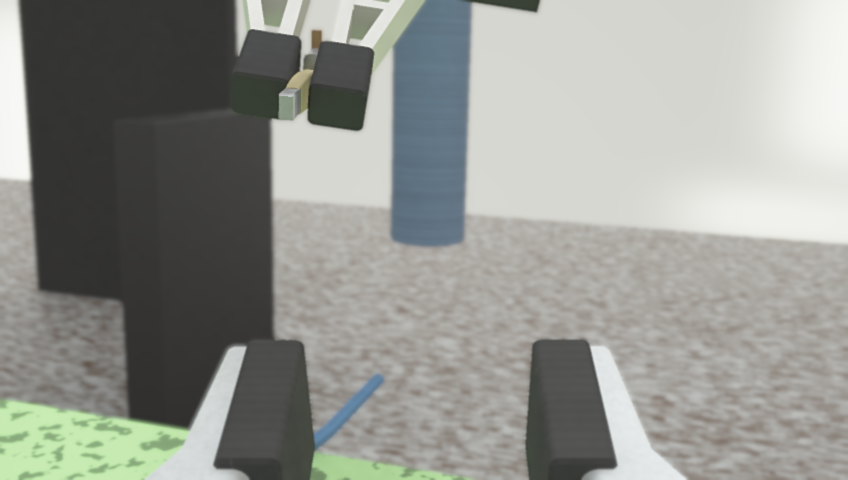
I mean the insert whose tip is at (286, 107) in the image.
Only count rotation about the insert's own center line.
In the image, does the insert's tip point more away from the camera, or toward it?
toward
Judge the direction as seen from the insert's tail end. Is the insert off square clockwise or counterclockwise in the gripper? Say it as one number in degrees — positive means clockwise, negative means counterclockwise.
5.6
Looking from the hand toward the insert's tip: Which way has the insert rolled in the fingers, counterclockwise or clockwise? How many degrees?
5.6 deg clockwise
